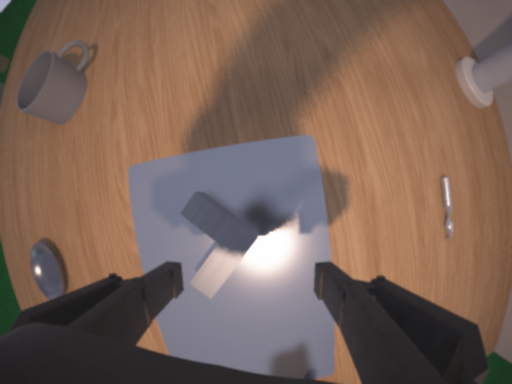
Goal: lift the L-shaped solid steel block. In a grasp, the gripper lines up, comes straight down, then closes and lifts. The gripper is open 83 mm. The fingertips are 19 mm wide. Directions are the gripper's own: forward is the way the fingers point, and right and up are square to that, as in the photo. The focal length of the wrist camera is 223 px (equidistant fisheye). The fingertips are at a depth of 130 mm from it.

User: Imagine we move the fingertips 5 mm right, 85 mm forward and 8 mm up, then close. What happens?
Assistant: A finger hits the L-shaped solid steel block on the way in.

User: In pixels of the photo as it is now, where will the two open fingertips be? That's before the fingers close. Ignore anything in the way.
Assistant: (216, 239) and (300, 238)

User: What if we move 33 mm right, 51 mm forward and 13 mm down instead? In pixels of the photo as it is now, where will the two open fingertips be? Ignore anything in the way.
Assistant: (242, 271) and (337, 267)

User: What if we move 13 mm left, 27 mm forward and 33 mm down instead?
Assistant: (182, 301) and (287, 304)

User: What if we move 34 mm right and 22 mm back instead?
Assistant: (229, 293) and (379, 283)

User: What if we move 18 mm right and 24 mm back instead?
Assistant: (199, 293) and (354, 288)
